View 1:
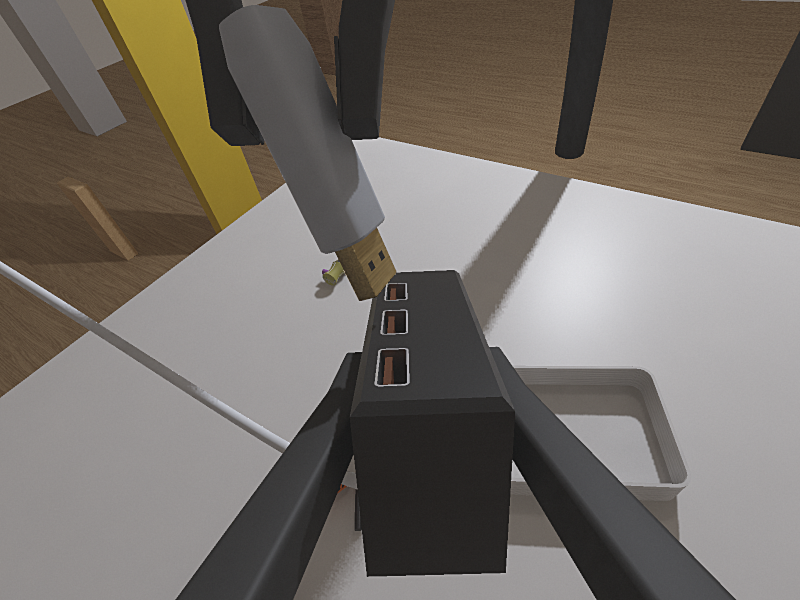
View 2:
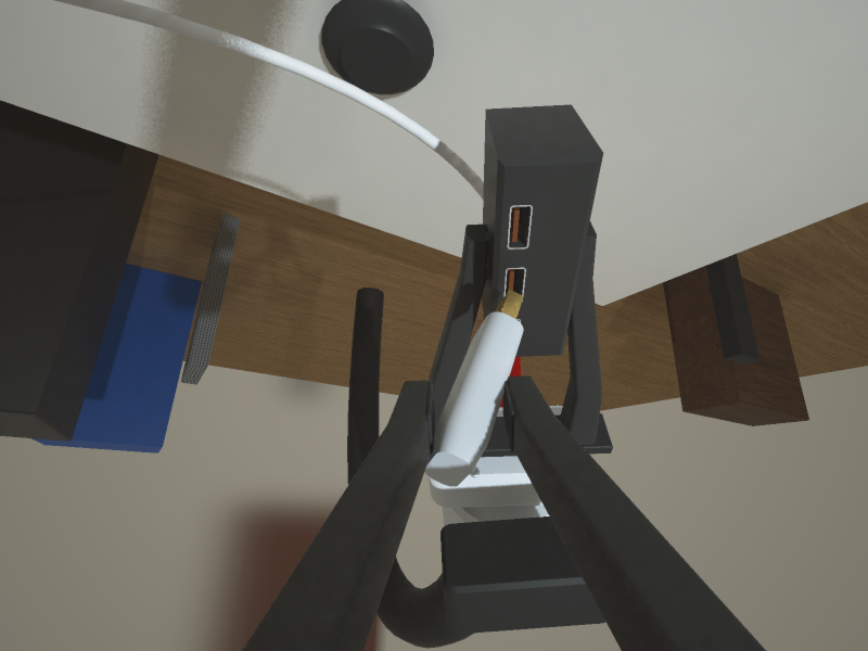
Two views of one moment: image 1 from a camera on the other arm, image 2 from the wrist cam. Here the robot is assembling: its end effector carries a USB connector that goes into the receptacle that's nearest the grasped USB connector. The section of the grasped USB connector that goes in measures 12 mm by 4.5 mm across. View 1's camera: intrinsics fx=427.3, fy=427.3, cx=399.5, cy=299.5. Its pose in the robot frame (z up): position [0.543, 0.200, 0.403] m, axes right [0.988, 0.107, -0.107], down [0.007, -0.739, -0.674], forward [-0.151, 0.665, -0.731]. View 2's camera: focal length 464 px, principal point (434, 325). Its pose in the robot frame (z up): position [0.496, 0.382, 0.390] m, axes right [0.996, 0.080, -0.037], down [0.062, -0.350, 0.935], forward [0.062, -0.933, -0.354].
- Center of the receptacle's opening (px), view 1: (394, 321)
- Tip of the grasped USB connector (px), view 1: (378, 286)
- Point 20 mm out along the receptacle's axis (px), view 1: (389, 232)
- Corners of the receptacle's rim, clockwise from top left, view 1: (384, 311), (405, 310), (406, 333), (382, 334)
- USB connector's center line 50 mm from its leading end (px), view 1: (263, 39)
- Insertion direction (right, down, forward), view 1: [0.05, 0.93, 0.36]
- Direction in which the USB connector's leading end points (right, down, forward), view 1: [0.39, 0.86, 0.34]
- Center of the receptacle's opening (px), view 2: (514, 286)
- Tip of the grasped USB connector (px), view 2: (507, 306)
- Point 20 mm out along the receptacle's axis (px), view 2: (524, 333)
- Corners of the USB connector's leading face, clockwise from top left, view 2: (509, 288), (524, 296), (506, 322), (492, 315)
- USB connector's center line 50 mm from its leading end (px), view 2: (452, 456)
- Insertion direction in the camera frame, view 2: [0.00, -0.68, 0.73]
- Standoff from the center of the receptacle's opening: 0.85 cm
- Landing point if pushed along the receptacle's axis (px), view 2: (504, 287)
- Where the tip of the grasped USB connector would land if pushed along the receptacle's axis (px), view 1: (381, 322)
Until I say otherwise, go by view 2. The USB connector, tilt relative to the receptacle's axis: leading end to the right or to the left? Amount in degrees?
Right, 20 deg
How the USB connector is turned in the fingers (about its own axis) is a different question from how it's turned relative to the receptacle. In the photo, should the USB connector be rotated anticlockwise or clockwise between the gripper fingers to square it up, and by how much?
It should be rotated 23° anticlockwise between the fingers.
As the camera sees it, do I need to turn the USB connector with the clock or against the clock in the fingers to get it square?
against
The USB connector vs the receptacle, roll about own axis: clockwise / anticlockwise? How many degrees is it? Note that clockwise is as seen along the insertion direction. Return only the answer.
Clockwise, 22 deg
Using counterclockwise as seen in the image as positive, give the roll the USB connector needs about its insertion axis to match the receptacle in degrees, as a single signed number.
22
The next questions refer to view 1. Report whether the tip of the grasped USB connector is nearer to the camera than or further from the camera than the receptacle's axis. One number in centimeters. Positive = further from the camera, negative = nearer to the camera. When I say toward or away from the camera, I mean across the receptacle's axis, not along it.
-0.01
